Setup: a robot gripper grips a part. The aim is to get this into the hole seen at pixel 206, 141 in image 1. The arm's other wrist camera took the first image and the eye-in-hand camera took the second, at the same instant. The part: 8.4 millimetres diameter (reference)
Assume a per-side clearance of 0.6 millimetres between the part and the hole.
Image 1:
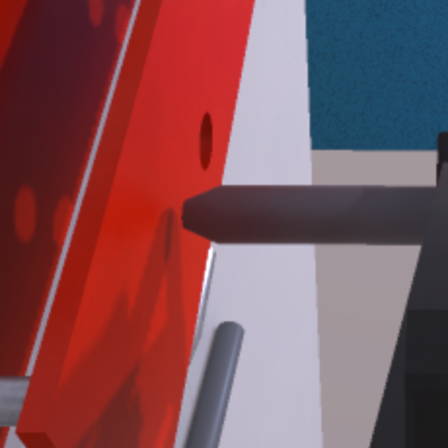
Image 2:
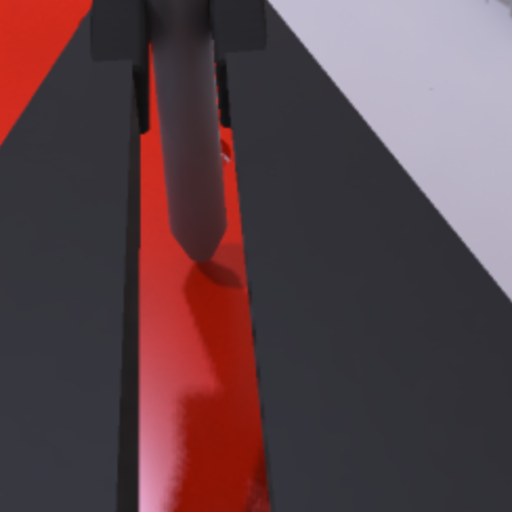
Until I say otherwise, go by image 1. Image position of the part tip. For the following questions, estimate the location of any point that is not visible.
(185, 214)

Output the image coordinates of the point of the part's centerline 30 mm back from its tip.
(391, 215)

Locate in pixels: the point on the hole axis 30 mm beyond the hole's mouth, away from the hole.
(386, 141)

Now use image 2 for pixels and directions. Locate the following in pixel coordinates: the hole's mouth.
(202, 154)

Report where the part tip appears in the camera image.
(200, 251)

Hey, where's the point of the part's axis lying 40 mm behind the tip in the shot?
(179, 19)

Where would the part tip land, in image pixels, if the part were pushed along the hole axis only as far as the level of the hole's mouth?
(201, 262)

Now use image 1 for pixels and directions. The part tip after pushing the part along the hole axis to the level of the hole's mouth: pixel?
(170, 214)

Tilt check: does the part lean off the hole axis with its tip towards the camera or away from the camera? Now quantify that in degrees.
0 degrees

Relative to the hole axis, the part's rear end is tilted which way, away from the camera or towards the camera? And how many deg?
0 degrees

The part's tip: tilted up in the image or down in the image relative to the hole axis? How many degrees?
0 degrees

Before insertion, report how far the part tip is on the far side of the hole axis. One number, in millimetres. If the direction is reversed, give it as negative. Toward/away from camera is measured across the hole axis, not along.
-21

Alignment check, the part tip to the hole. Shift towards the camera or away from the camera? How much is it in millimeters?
away, 21 mm
